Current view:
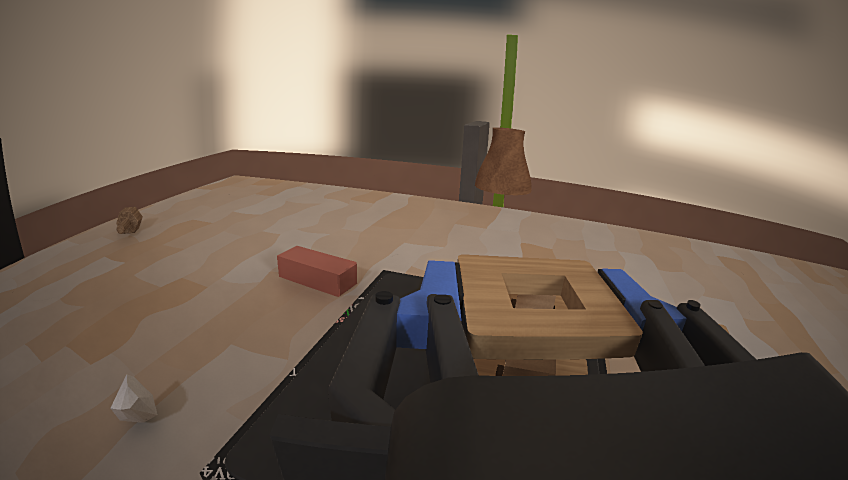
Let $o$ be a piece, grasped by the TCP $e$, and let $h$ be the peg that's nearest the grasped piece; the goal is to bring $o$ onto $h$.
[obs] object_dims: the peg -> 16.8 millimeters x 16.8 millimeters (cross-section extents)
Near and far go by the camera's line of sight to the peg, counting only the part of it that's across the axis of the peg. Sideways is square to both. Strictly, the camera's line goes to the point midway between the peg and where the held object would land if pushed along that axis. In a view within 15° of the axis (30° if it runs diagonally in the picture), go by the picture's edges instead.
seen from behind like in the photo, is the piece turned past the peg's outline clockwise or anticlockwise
anticlockwise
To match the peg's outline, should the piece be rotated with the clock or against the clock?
with
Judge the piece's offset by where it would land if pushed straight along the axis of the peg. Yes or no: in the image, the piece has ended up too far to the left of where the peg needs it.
Yes
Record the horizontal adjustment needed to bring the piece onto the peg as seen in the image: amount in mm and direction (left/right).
1.4 mm right
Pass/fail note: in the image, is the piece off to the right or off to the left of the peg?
Off to the left
